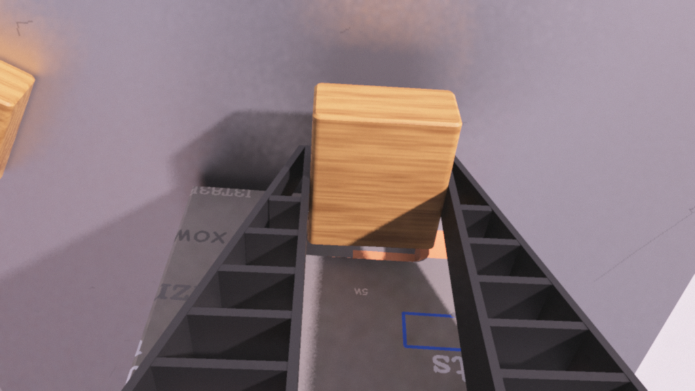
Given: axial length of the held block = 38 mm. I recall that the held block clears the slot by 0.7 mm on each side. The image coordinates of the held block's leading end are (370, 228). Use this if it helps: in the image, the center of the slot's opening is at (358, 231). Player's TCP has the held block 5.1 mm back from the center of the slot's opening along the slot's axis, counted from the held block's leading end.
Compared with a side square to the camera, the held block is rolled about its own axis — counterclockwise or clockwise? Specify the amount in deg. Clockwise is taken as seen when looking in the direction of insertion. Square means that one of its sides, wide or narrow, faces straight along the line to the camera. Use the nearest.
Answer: Counterclockwise, 7°

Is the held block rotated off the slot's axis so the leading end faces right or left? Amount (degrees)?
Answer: 0°

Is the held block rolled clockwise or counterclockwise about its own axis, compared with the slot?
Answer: Counterclockwise

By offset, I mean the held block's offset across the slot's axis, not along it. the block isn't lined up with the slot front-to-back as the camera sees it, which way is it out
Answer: forward, toward the camera

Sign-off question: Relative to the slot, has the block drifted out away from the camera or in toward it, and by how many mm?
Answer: In toward the camera, 3.7 mm
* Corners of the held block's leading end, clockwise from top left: (311, 208), (426, 213), (431, 249), (309, 243)
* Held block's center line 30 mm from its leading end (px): (382, 131)
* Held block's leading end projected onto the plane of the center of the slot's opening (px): (368, 242)
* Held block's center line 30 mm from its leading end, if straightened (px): (382, 131)
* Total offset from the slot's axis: 4.6 mm
